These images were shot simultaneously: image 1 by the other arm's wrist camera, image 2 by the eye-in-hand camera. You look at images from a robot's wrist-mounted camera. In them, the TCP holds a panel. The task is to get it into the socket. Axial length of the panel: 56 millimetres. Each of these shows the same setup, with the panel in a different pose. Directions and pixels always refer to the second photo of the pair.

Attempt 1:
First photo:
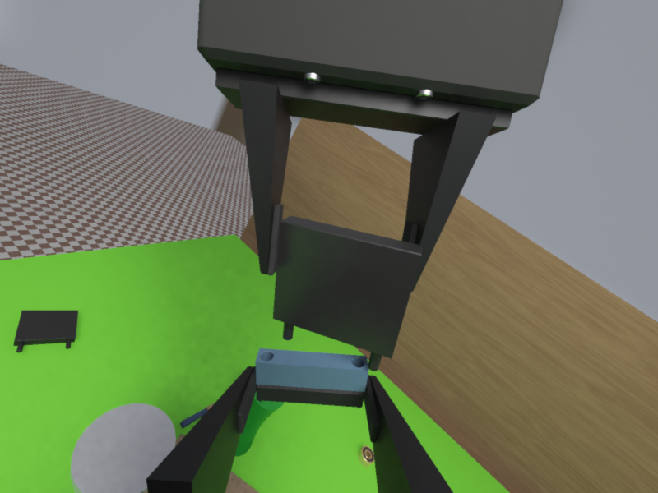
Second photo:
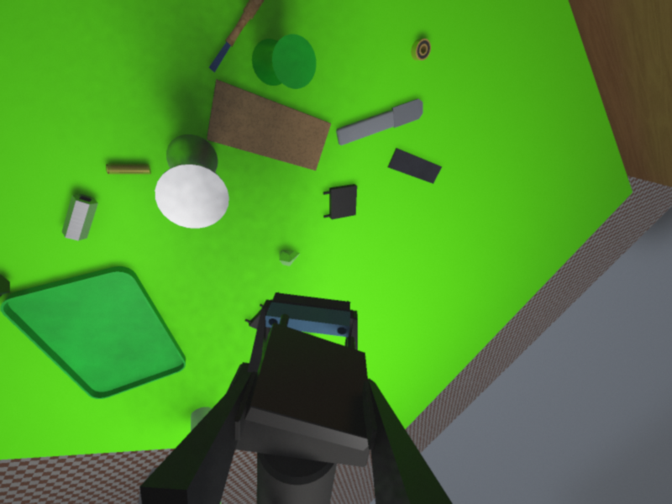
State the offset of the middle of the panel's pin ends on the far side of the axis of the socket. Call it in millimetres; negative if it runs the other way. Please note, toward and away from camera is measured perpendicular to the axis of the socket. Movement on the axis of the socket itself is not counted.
-2.8

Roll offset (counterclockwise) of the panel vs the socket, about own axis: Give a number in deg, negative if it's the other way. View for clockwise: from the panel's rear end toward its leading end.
-18.0

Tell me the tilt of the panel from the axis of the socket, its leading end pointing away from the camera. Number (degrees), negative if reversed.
0.0

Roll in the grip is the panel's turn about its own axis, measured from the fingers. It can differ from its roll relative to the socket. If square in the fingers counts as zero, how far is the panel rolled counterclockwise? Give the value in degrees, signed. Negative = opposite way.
-18.0

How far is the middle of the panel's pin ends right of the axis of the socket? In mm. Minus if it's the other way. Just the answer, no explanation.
6.5

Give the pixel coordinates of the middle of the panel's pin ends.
(318, 327)

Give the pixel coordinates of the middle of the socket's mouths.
(307, 326)

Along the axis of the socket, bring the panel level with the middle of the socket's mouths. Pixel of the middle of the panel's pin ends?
(319, 324)

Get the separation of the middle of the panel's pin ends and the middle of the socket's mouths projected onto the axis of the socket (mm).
2.1

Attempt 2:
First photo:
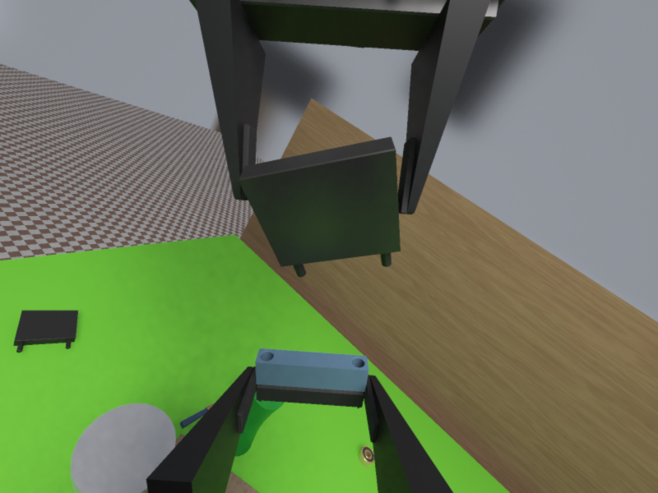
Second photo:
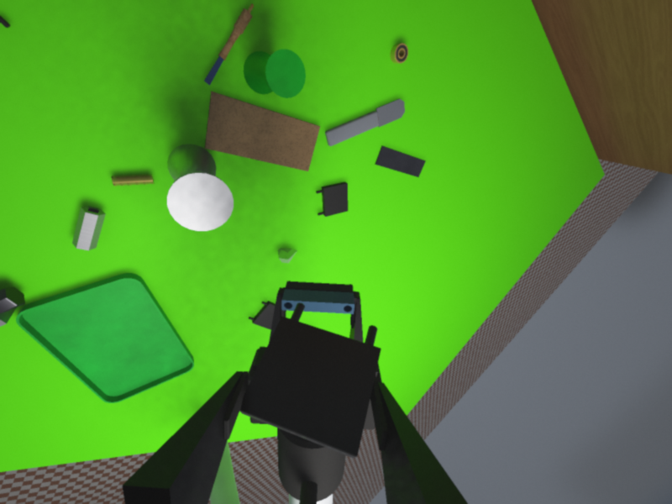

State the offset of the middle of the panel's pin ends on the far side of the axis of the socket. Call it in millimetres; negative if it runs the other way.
-22.5

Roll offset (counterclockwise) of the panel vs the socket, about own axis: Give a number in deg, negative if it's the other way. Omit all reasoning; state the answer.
-2.4

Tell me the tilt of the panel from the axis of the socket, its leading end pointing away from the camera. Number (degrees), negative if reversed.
-22.2

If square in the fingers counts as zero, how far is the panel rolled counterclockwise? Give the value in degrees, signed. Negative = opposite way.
3.1

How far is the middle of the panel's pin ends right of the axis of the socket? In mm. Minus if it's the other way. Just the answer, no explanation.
11.1

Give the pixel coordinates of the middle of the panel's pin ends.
(336, 315)

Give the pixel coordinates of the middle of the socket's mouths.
(317, 307)

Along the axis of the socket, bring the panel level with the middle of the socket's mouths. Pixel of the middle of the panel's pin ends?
(336, 279)

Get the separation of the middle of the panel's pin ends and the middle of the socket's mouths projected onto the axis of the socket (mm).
32.7

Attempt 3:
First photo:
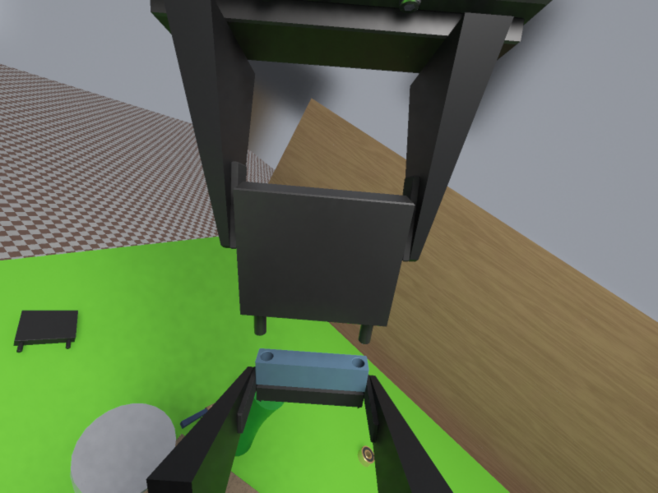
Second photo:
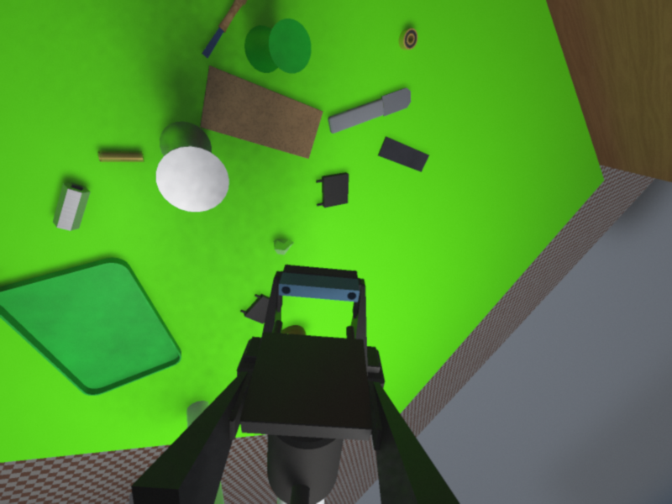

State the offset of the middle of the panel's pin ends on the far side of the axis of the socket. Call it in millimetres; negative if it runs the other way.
7.9

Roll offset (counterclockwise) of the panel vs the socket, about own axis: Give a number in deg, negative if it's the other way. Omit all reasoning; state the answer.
0.0

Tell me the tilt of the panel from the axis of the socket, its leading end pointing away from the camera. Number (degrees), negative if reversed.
-2.9

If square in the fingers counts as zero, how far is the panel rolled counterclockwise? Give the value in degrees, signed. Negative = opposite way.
0.0

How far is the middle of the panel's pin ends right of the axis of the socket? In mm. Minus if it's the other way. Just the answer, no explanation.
-0.7

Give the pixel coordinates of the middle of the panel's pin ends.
(314, 325)

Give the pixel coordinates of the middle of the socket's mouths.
(318, 293)

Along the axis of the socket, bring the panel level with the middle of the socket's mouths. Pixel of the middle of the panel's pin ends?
(316, 303)

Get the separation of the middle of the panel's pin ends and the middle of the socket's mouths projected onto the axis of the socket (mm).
18.6

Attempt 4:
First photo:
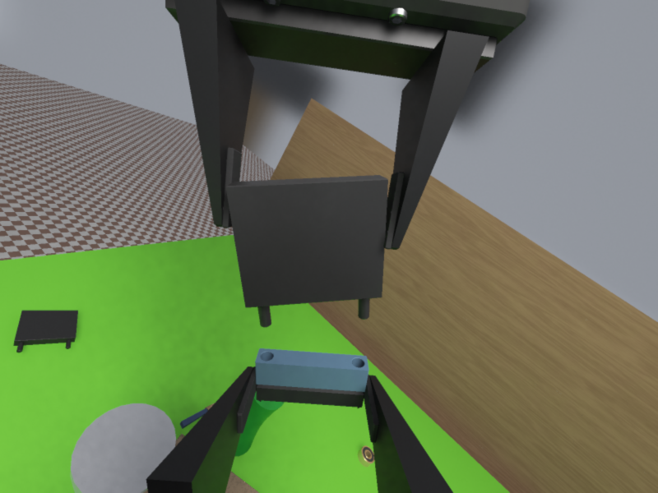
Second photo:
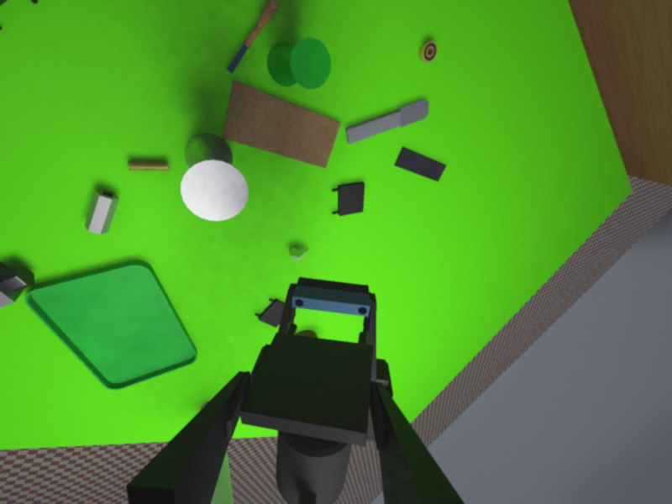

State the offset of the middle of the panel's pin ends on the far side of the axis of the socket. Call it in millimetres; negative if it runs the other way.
0.0

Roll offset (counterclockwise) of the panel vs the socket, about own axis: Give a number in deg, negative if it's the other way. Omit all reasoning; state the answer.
6.1

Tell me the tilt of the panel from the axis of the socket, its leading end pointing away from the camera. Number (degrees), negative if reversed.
0.5

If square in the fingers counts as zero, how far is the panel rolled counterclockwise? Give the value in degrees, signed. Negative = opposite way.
6.0

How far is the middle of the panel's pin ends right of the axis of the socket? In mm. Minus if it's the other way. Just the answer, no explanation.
0.0

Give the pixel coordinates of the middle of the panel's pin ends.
(327, 329)

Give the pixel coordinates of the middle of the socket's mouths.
(330, 306)

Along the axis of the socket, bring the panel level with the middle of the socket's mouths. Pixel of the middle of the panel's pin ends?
(330, 306)

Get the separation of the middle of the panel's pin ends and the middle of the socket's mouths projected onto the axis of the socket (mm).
20.0

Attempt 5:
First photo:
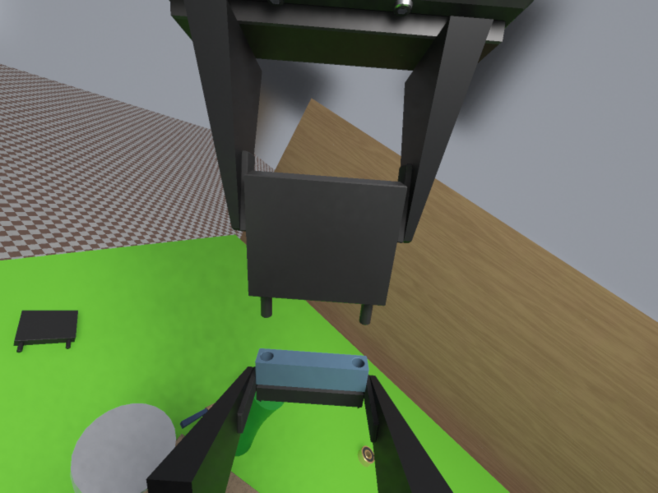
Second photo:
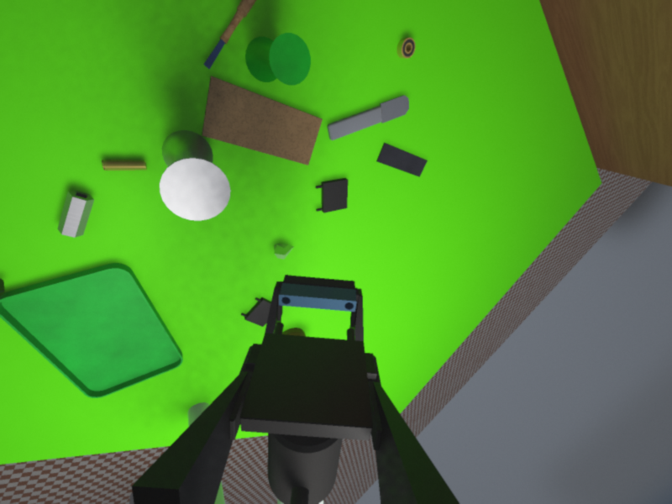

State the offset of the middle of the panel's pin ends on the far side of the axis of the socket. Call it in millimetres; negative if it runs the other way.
0.0

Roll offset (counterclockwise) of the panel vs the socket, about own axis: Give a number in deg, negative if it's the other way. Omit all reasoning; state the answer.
0.0

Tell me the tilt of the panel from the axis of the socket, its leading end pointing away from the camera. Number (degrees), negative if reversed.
0.0

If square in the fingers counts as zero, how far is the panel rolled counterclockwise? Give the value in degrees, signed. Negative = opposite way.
0.0

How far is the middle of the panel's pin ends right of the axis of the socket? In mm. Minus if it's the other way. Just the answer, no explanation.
0.0

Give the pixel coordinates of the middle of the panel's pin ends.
(315, 327)

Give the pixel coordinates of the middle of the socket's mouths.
(317, 303)

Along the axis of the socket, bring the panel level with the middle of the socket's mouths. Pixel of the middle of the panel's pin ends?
(317, 303)

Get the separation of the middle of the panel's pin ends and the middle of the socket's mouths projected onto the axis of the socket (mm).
20.9

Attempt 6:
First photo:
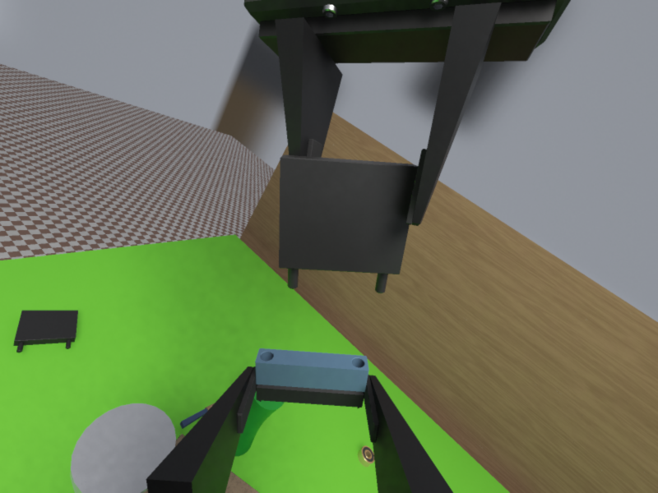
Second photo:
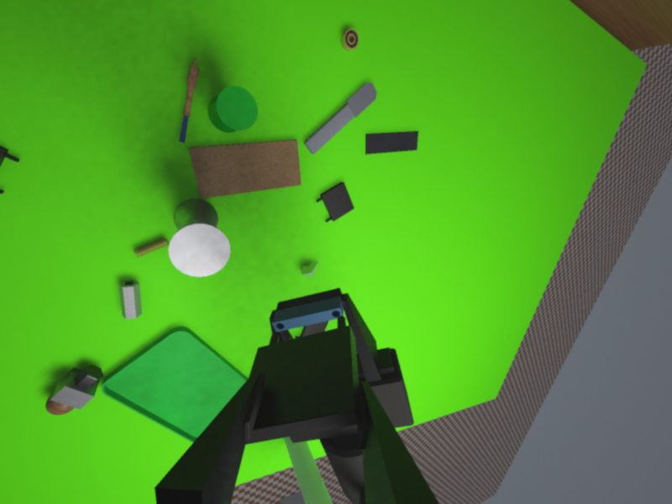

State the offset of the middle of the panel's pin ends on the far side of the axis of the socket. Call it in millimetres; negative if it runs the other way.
-18.7

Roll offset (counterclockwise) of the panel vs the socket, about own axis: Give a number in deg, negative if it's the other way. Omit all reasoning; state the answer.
2.4

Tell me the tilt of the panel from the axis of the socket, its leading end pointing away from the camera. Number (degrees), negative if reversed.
0.0

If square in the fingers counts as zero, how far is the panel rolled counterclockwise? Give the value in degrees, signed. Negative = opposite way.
24.7

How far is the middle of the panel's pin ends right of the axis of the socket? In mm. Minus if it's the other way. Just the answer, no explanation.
0.7

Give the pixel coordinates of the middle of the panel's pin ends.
(307, 326)

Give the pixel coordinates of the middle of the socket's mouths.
(307, 320)

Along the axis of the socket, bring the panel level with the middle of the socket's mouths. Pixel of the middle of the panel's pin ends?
(311, 298)

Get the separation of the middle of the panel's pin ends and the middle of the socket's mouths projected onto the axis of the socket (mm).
25.4
